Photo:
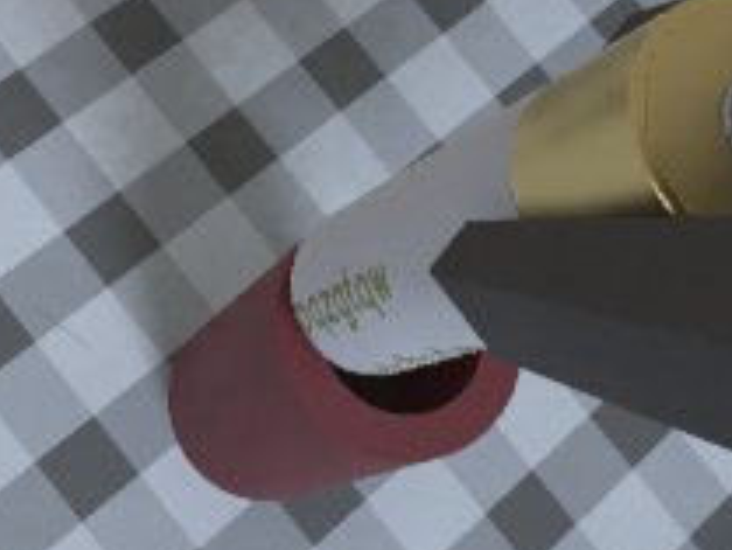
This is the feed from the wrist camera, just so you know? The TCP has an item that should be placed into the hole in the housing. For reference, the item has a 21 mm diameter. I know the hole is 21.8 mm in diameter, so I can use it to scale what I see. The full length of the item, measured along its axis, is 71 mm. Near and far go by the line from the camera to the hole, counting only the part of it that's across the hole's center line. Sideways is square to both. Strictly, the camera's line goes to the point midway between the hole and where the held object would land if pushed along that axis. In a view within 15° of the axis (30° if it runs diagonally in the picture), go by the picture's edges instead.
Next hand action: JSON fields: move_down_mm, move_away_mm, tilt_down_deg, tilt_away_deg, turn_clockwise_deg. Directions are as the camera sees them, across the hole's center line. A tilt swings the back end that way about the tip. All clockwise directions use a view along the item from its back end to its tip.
{"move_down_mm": 6.0, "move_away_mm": 2.6, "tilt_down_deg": -4, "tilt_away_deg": -1, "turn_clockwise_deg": 0}
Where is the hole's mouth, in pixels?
(402, 328)
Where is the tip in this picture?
(370, 290)
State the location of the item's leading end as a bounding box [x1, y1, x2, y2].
[290, 208, 446, 375]
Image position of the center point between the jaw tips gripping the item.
(556, 180)
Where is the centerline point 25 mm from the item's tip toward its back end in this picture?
(466, 249)
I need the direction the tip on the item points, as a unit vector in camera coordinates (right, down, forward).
[-0.28, 0.21, 0.94]
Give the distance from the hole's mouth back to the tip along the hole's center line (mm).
3
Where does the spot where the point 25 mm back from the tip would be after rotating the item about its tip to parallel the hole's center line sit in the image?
(453, 236)
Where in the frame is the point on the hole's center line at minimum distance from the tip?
(412, 323)
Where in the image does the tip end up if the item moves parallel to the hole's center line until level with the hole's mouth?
(360, 296)
